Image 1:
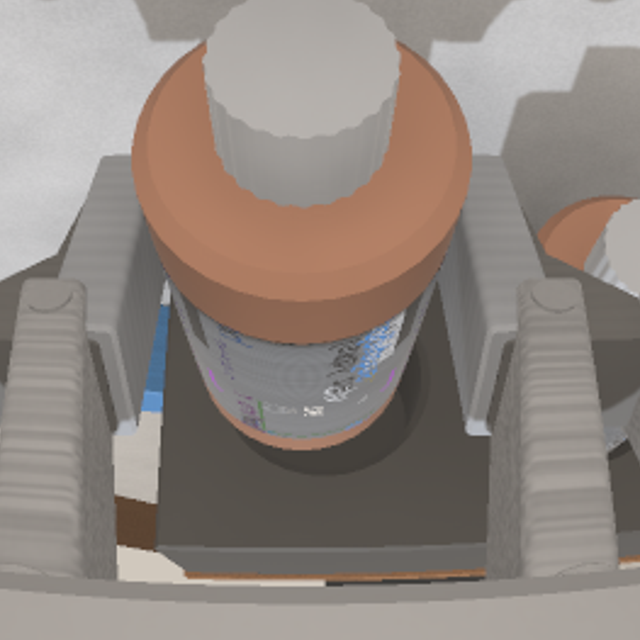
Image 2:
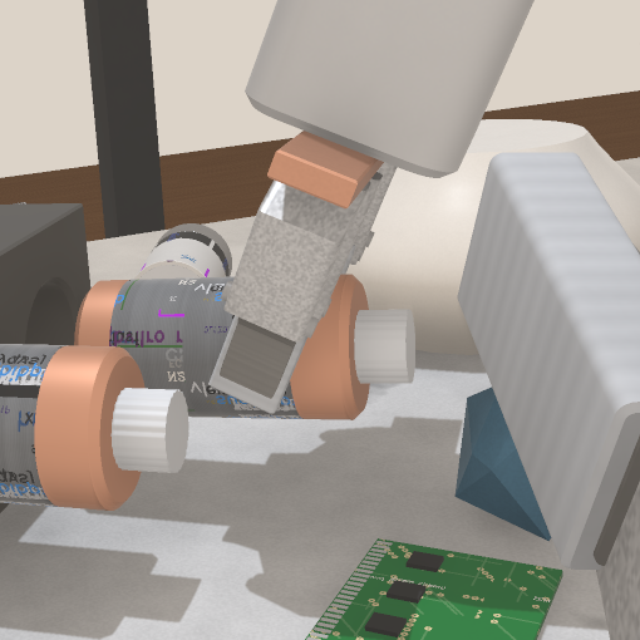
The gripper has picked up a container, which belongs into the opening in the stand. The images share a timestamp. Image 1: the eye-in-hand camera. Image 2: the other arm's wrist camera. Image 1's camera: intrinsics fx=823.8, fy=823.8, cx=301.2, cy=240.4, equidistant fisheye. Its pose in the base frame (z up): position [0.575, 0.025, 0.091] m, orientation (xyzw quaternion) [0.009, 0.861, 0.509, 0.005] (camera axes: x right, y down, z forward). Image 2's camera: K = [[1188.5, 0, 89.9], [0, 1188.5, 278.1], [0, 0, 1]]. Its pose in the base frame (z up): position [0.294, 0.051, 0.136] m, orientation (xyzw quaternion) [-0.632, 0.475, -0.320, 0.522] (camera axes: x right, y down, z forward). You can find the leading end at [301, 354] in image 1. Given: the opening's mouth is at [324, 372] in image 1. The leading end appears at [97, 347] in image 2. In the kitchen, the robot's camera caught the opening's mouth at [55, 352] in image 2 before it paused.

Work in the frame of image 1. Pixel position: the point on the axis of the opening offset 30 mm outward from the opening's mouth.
[325, 308]

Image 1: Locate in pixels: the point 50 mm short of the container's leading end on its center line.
[301, 222]

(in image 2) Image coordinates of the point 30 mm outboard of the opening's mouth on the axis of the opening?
[162, 355]

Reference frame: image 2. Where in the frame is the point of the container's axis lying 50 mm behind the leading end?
[281, 346]

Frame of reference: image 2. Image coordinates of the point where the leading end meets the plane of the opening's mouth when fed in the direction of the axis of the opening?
[60, 346]

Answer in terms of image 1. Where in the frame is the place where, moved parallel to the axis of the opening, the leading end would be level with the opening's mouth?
[302, 374]

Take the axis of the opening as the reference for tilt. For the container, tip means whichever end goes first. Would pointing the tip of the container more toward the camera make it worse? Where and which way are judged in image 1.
No

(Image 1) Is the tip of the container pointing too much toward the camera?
No

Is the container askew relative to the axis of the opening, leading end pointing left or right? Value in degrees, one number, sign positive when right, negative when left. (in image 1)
-1.1

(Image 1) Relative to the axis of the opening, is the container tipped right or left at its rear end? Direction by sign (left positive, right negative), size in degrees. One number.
-1.1

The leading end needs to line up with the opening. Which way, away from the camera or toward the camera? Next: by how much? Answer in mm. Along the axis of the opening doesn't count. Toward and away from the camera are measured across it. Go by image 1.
0 mm

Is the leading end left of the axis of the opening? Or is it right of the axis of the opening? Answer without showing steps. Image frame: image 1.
Left

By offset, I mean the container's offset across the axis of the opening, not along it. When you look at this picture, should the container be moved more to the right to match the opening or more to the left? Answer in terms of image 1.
right

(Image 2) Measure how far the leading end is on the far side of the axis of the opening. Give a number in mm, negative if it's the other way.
4

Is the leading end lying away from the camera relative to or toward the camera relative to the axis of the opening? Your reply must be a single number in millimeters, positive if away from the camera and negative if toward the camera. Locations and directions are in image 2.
4

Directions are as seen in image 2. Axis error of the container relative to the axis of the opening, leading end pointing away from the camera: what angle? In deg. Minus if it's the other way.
1.7

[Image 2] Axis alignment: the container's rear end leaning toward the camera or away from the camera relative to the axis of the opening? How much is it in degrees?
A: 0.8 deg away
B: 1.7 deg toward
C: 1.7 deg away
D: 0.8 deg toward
B
